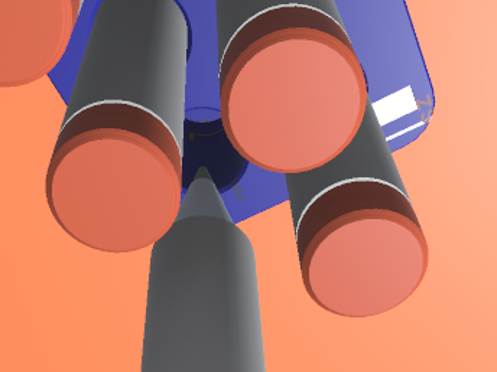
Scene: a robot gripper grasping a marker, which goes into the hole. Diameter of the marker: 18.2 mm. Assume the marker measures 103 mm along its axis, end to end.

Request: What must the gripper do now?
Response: It's lined up and straight, so slide it straight in.
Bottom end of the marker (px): (202, 170)
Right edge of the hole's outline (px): (246, 153)
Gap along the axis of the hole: 7.6 mm
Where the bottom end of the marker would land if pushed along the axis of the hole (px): (202, 154)
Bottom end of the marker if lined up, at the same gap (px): (202, 169)
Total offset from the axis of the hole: 0.2 mm
